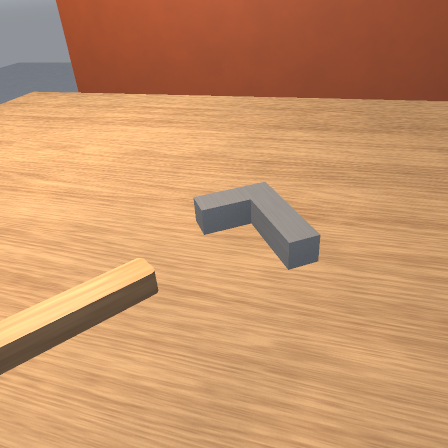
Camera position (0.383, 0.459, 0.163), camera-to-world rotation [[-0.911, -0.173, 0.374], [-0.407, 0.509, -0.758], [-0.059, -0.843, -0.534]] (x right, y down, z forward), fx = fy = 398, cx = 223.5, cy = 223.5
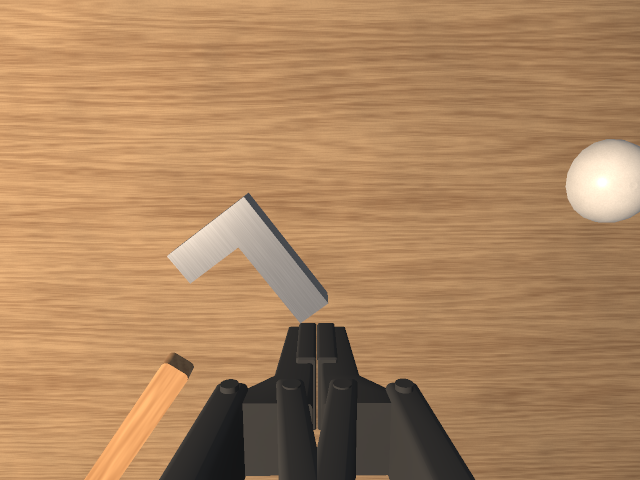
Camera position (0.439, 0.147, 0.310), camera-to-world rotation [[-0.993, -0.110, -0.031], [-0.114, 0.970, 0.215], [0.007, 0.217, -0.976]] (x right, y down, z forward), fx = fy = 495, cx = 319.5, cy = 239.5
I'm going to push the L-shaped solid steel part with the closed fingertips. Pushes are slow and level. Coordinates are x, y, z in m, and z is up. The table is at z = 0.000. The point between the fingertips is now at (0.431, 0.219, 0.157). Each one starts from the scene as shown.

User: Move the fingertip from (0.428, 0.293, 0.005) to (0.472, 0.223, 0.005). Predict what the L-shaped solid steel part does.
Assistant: It slides, and turns counterclockwise by about 30° (seen from above).

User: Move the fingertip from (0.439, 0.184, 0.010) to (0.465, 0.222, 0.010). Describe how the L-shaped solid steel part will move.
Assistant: It slides along with almost no turn.

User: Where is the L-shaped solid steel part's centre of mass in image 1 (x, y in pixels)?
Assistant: (258, 217)

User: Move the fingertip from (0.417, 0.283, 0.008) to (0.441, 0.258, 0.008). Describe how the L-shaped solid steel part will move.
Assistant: It slides along with almost no turn.

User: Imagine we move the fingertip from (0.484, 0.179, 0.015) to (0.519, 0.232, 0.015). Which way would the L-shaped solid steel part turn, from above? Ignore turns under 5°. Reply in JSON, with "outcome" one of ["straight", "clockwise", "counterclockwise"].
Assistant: {"outcome": "counterclockwise"}

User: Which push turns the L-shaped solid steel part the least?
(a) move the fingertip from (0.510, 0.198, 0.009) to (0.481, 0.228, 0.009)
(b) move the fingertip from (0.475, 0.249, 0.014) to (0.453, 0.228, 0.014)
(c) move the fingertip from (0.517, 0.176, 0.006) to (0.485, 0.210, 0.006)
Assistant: (c)
